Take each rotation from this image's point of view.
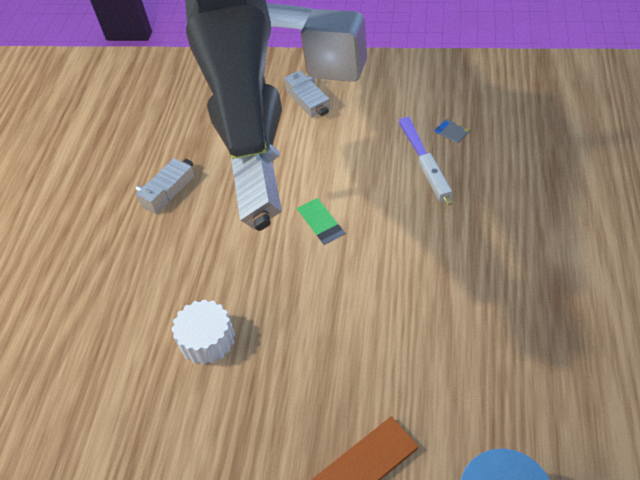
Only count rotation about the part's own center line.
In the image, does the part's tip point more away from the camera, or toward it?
toward
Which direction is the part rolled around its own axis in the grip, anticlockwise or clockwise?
anticlockwise
